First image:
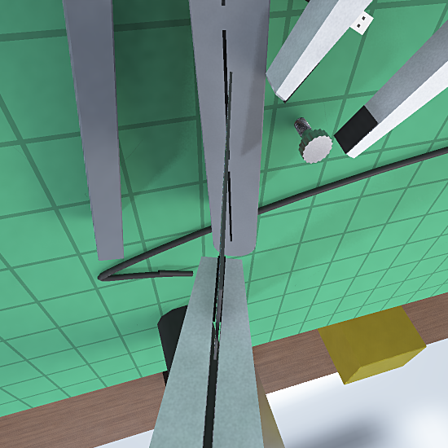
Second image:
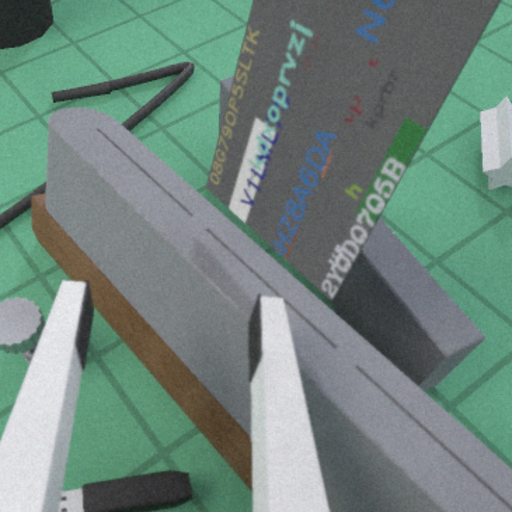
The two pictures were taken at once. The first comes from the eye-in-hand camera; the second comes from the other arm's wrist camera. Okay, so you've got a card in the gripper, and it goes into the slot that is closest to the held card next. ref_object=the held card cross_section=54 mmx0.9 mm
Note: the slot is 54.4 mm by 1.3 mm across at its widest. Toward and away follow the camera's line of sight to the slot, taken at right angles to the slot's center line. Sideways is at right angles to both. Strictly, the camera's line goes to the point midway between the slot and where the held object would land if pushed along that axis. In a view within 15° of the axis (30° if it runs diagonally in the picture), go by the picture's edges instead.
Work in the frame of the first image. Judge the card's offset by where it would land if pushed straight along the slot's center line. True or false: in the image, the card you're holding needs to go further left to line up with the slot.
True
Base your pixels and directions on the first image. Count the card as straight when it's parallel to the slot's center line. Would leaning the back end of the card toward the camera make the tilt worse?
No
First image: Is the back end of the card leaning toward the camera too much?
No
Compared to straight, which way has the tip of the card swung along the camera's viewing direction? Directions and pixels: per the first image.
Toward the camera
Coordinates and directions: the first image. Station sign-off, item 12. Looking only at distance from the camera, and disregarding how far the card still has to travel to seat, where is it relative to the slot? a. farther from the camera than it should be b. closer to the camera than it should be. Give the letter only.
a
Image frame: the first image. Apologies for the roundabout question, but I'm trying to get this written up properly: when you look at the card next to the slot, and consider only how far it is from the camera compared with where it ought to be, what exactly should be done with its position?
Move it closer to the camera
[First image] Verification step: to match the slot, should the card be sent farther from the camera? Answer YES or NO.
NO
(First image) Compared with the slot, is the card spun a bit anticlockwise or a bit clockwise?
clockwise
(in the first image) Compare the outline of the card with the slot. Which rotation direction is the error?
Clockwise
